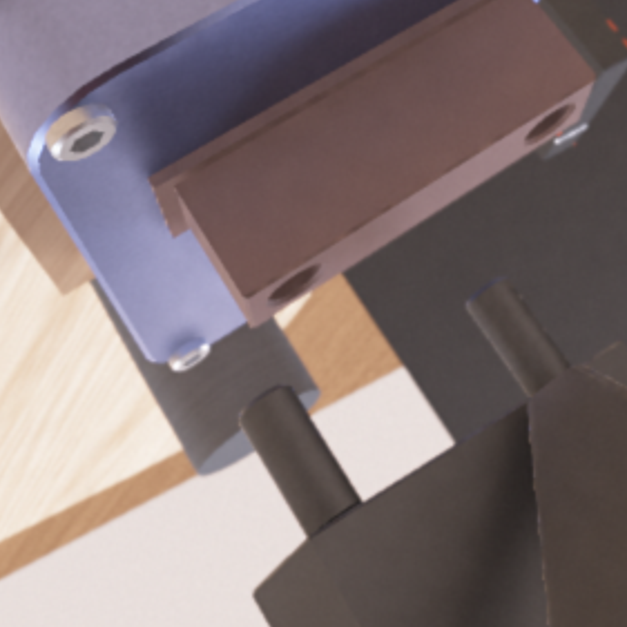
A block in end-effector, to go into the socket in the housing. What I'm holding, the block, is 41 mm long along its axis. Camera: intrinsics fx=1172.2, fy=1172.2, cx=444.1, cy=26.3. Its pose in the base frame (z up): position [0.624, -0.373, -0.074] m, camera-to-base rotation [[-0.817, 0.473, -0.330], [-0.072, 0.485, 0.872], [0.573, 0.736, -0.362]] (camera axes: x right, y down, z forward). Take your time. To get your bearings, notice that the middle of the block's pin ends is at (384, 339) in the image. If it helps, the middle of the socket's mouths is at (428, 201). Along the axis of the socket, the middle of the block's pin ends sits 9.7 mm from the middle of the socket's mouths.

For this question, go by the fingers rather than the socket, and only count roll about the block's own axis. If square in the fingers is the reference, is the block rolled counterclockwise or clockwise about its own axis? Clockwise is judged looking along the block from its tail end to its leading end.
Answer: counterclockwise
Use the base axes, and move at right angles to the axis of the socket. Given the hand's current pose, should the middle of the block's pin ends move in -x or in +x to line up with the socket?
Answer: -x
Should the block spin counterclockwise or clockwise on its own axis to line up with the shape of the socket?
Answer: counterclockwise
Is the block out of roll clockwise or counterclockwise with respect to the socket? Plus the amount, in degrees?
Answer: clockwise, 32°
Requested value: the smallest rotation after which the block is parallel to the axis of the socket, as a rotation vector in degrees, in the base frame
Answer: [0, 0, 0]
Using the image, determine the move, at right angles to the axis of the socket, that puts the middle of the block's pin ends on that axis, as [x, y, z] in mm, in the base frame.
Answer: [-12.3, -2.5, 0.0]
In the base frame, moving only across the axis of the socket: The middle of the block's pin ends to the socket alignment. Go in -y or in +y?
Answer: -y
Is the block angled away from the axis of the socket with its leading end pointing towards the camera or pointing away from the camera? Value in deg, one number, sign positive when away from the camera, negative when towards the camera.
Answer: 0
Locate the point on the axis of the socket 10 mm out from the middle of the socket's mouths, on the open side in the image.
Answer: (480, 273)
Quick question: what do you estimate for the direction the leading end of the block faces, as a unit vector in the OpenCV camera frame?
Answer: [-0.57, -0.74, 0.36]
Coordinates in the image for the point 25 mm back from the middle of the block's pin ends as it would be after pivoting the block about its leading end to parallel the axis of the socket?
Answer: (522, 545)
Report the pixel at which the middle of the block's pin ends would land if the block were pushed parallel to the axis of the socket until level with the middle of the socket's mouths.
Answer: (336, 266)
